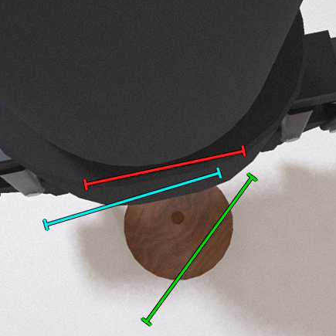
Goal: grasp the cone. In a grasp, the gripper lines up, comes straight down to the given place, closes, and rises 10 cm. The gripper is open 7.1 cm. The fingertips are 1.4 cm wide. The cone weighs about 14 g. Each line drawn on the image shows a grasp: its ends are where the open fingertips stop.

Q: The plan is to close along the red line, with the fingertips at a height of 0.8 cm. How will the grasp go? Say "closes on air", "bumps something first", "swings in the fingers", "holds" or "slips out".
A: slips out
